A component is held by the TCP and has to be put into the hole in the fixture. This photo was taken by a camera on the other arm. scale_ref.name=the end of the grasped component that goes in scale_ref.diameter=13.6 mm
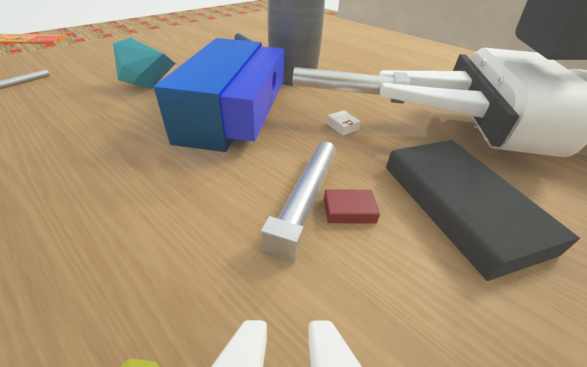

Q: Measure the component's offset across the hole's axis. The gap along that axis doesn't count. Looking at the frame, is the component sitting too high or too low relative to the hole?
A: Too high
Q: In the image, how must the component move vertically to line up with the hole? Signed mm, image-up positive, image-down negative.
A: -5 mm
